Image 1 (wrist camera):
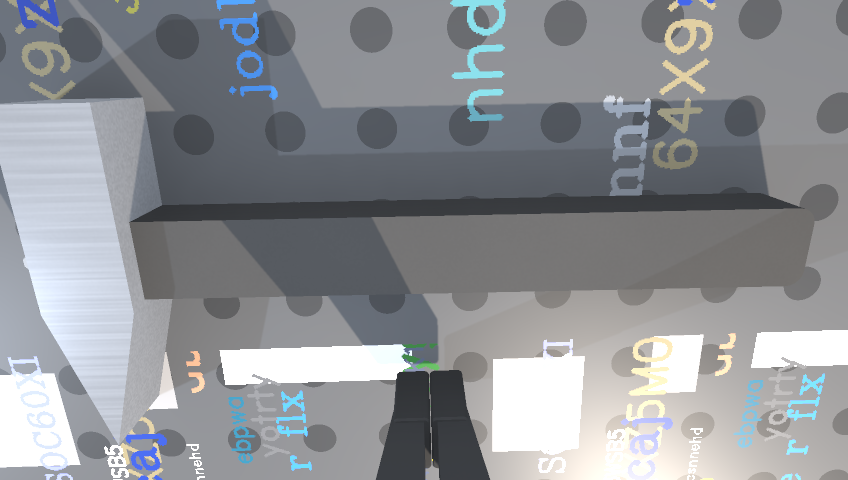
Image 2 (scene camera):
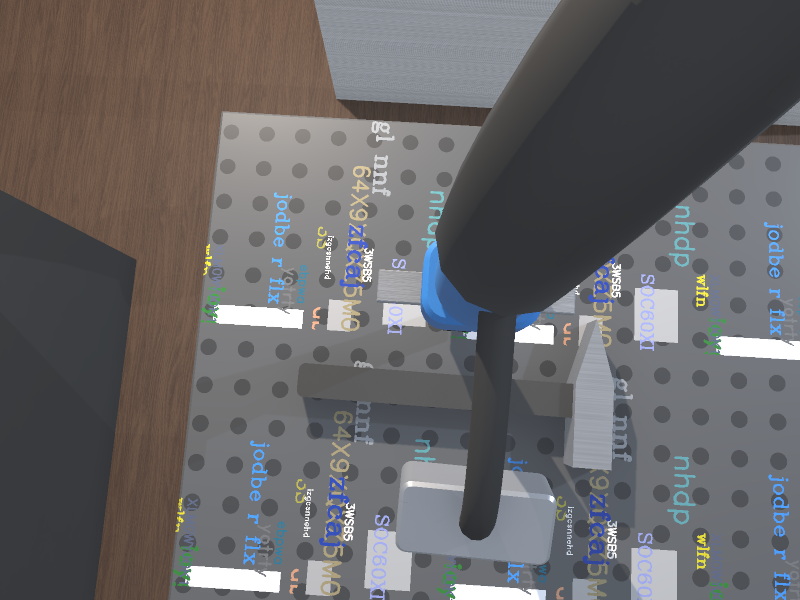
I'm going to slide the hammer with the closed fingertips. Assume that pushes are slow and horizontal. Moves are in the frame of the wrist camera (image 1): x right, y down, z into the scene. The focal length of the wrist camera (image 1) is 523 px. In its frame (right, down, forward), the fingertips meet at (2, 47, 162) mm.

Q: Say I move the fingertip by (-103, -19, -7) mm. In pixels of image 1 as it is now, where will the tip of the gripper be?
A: (82, 335)

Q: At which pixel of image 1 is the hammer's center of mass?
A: (143, 243)

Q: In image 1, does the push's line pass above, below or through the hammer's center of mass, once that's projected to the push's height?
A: Below it

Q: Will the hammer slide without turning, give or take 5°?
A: No

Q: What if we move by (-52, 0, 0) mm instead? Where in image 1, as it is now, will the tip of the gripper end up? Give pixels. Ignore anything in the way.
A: (261, 393)
